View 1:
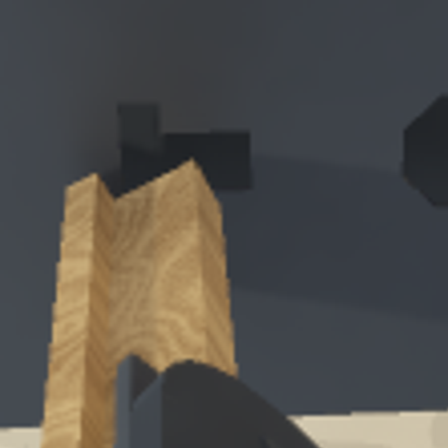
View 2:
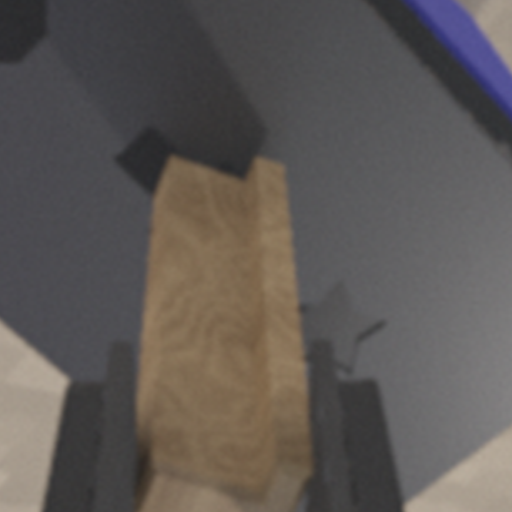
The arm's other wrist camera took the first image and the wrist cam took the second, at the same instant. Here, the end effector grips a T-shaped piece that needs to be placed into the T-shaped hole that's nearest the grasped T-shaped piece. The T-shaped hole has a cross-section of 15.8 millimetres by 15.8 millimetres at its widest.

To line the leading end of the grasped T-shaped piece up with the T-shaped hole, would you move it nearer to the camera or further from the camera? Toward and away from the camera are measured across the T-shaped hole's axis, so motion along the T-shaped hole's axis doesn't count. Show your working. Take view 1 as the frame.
View 1: tip at [152, 208], T-shaped hole at [186, 163]
View 2: tip at [213, 193], T-shaped hole at [171, 180]
Let g be the gap along the axis, d the offset away from view 1's camera, and s the offset to the right in view 1
s ≈ -4.3 mm
In view 1 it looks 5.1 mm out along the axis: 0.36 g + 0.93 d + 0.03 s = 5.1
In view 2 it looks 1.4 mm out along the axis: 0.39 g - 0.68 d - 0.62 s = 1.4
Solving: g = 3.9 mm, d = 4.1 mm
Answer: Nearer
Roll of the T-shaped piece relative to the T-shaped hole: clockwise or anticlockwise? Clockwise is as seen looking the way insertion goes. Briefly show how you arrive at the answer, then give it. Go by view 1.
Across its tip, its midline runs from [104, 232] to [200, 184]
Matched to the T-shaped hole, that would run from [97, 210] to [206, 206]
So it's rolled about 25° anticlockwise
Answer: Anticlockwise
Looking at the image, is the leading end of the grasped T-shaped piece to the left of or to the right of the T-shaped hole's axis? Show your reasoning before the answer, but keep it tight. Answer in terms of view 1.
Tip at [152, 208], T-shaped hole at [186, 163]
Gap along the axis ≈ 3.8 mm
Pushed straight in, it lands at [151, 196]
Its miss has a component of 35.2 px to the left
Scale that way ≈ 8.19 px/mm
Offset = 35.2 / 8.19 = 4.3 mm
Answer: Left
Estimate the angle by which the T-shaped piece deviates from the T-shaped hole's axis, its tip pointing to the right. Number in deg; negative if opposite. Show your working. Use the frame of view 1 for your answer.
Tip at [152, 208]
30 mm back along its center line: [152, 318]
If it were straight, that would be at [152, 318]
The difference has a component of 0.0 px to the left
At about 9.42 px/mm, that's 0.0 / 9.42 = 0.0 mm
Its back end leans asin(0.0 / 30) = 0° that way
Answer: 0
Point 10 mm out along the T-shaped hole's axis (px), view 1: [187, 195]
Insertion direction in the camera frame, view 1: [-0.01, -0.52, 0.85]
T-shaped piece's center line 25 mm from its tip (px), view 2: [213, 272]
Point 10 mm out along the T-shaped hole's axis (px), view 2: [169, 209]
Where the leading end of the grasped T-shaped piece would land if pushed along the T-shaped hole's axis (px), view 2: [213, 182]
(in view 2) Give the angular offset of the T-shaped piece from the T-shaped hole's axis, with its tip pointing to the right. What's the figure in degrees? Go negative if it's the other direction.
0
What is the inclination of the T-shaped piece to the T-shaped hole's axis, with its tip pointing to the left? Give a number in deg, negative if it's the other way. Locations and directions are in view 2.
0
